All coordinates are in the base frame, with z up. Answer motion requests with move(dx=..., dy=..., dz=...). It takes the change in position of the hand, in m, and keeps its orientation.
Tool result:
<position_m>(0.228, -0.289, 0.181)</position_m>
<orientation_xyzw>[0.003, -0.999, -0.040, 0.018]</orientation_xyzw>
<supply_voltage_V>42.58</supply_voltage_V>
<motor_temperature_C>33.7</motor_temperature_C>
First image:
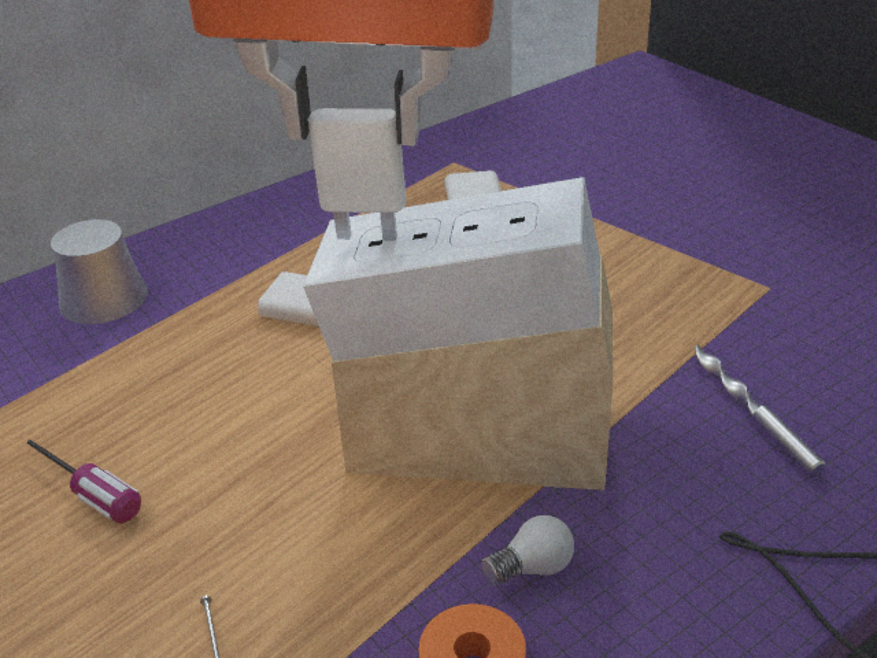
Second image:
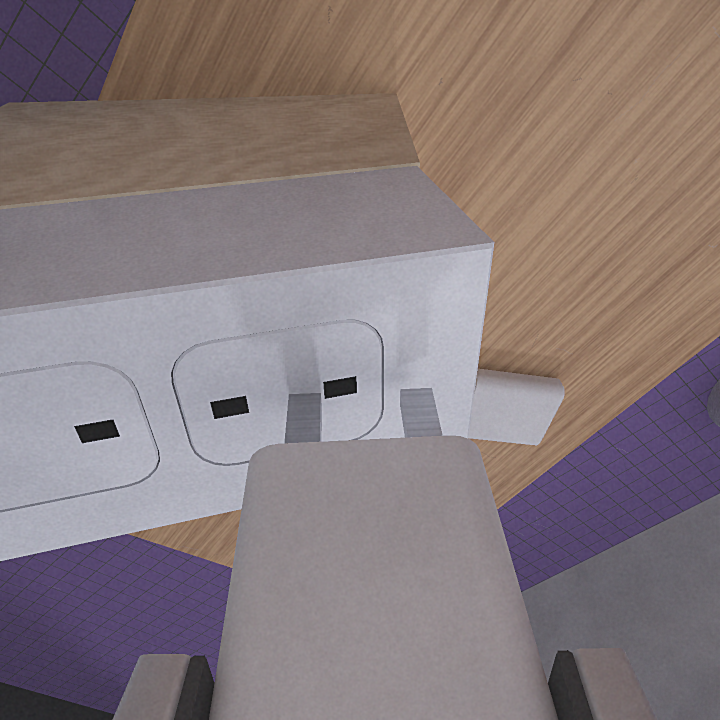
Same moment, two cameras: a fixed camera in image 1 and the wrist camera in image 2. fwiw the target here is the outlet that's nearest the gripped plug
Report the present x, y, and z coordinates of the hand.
(0.228, -0.289, 0.181)
